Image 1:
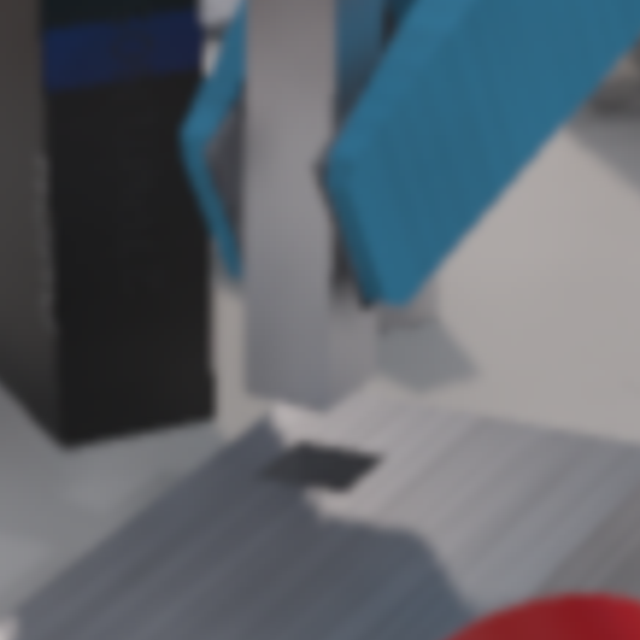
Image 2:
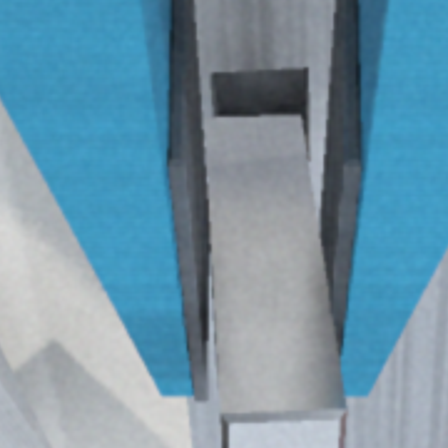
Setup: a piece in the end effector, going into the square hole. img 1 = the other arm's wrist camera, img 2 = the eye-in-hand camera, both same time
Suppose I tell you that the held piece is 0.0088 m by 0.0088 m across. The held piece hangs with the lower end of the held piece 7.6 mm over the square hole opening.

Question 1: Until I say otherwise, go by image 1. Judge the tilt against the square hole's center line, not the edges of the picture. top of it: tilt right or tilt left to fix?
left
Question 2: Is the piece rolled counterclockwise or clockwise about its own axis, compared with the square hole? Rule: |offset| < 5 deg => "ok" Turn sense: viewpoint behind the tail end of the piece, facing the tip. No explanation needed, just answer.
ok
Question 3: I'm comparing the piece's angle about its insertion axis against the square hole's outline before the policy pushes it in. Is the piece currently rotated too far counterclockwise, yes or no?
No.
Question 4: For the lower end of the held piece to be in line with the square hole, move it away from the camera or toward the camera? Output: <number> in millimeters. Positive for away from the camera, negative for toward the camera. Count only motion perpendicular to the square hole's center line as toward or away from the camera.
-0.3
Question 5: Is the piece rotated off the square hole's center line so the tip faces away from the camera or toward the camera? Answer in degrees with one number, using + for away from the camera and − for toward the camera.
1
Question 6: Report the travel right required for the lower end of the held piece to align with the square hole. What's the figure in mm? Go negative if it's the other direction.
0.9
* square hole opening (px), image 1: (321, 466)
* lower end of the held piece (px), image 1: (309, 389)
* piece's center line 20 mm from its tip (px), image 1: (312, 183)
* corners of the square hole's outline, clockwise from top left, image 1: (252, 476), (299, 439), (389, 456), (344, 495)
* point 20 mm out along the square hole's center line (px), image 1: (316, 262)
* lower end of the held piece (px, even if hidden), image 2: (252, 160)
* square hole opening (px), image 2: (261, 118)
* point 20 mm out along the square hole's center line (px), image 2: (265, 231)
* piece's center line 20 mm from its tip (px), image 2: (265, 282)
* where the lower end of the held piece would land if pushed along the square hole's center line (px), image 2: (251, 120)
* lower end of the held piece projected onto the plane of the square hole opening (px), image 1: (311, 465)
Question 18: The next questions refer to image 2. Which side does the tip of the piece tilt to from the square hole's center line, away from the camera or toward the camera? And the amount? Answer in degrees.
0 deg
